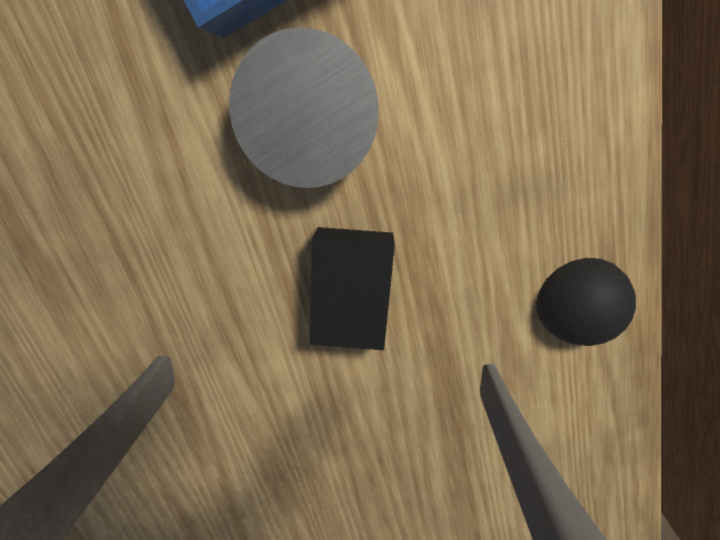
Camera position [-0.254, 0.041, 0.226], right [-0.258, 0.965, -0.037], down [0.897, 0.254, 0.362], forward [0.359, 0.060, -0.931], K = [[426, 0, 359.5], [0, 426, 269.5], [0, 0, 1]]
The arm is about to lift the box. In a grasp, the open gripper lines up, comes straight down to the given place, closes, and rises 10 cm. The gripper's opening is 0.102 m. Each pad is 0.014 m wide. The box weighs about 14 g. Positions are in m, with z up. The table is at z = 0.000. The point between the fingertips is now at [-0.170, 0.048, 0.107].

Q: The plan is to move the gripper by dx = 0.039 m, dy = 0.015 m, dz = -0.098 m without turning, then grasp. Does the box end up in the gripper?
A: Yes.

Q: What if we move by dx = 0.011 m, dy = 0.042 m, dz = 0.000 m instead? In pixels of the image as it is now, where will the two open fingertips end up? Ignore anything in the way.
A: [288, 425] and [585, 434]

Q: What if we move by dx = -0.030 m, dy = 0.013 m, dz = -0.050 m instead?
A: [263, 251] and [508, 255]
